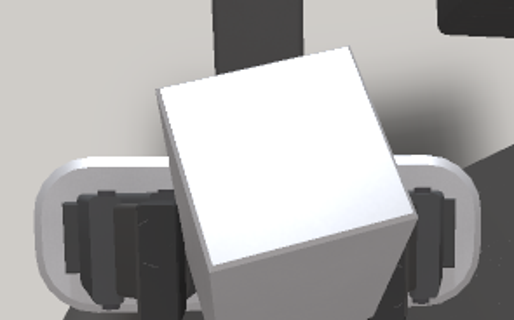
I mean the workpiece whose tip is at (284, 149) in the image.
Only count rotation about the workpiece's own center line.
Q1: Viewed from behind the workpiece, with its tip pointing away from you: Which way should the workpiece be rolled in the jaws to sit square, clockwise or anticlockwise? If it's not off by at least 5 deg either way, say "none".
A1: anticlockwise
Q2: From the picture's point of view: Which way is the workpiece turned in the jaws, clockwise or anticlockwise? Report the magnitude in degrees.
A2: anticlockwise, 15 deg
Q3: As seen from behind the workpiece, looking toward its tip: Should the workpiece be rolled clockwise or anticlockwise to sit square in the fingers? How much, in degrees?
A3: anticlockwise, 15 deg
